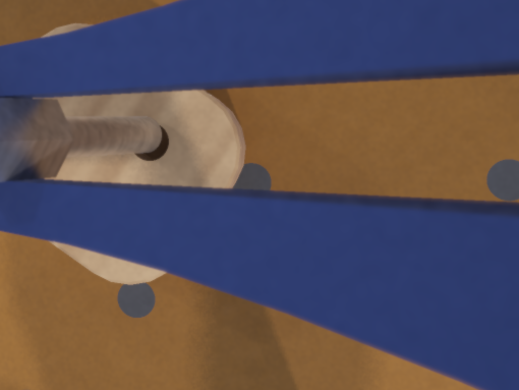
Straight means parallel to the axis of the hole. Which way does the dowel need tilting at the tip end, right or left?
Left

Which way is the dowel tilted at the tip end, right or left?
Right

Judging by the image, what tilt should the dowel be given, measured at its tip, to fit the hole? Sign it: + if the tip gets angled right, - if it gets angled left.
-22°

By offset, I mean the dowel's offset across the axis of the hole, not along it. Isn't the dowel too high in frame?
Yes

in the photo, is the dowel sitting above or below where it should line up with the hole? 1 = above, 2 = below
1

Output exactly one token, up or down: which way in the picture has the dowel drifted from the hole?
up
